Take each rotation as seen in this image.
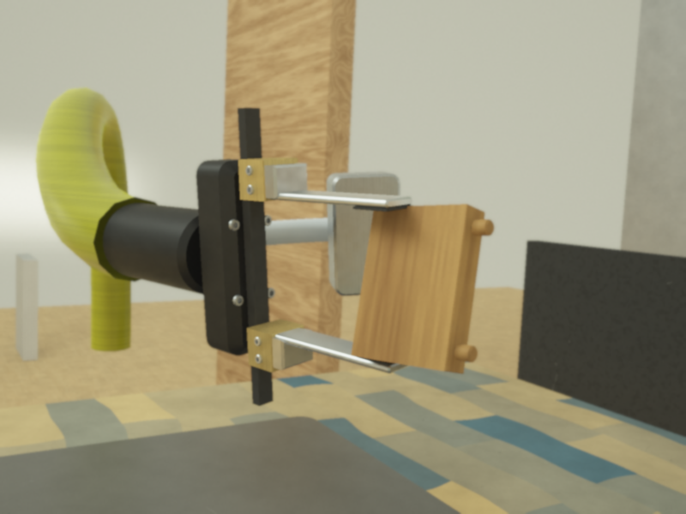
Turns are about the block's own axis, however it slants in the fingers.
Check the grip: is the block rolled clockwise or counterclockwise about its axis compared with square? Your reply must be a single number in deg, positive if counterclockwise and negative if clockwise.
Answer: -20

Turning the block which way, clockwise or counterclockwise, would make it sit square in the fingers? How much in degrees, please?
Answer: counterclockwise, 20°
